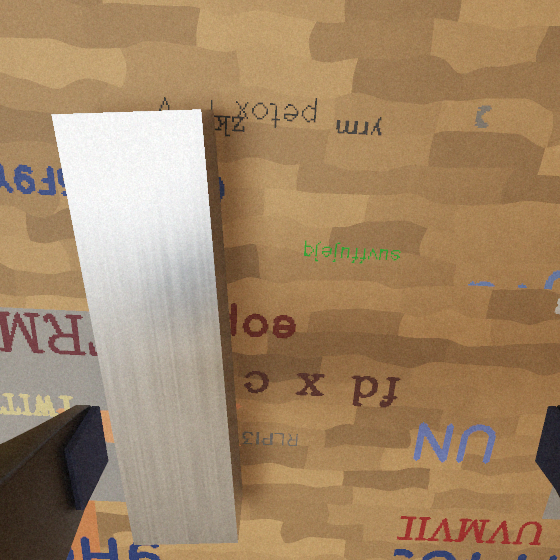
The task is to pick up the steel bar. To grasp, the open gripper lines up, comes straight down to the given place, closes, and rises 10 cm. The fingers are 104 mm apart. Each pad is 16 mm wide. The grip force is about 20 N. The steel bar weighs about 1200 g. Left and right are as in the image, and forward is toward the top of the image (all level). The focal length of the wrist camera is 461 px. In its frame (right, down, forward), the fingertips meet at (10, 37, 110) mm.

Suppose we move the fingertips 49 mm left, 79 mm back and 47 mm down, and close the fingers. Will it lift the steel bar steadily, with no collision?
No.

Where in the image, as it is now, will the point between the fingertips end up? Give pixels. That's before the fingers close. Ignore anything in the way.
(181, 518)

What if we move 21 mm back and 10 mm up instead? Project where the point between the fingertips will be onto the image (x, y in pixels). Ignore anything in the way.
(323, 537)
